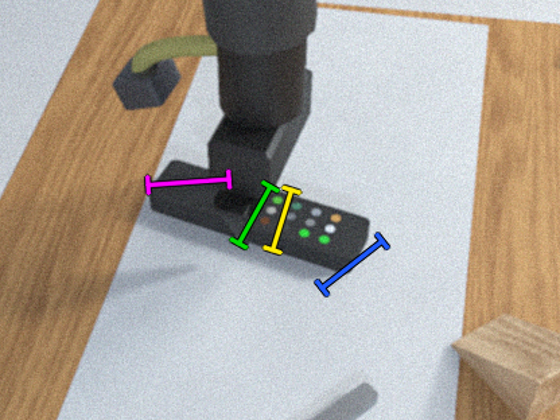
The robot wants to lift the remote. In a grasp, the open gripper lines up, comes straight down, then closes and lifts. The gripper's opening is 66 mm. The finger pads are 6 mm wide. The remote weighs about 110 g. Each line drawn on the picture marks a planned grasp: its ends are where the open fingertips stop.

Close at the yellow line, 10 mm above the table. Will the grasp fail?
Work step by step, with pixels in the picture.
Open fingertips: (272, 250) and (291, 190)
Way in: clear.
The fingers overlap it by 9 mm from their tips.
Width at the pads: 45 mm
Once gripped, the pads press on it about 10° from head-on.
Weight: about 110 g
Center of mass: (257, 214), 21 mm horizontally from the middle of where it's gripped
The pads can hold that.
Answer: No
